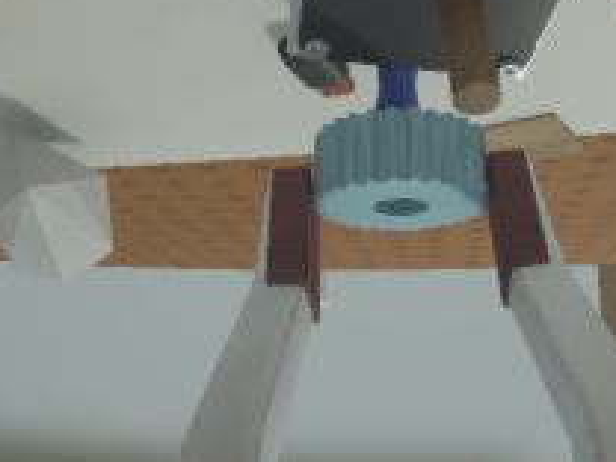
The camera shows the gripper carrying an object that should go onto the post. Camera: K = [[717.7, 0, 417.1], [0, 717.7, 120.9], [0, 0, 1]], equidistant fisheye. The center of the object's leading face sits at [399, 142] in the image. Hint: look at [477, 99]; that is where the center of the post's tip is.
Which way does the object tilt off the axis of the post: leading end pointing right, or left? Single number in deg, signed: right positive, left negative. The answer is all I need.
4
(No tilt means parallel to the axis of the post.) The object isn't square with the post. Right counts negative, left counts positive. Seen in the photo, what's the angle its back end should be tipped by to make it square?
-4°
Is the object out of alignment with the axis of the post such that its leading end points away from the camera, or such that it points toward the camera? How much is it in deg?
toward, 14°
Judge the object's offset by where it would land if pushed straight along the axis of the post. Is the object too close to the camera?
Yes.
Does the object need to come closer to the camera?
No.
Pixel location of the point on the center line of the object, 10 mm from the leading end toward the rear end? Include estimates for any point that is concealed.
[400, 188]
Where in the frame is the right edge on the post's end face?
[502, 96]
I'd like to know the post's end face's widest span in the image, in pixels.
50 px
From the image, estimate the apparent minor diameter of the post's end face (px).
32 px
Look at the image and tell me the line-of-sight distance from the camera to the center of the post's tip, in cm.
15.9 cm
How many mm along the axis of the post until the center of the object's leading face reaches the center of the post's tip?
12 mm
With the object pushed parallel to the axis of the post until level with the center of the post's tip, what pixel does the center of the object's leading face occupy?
[396, 98]
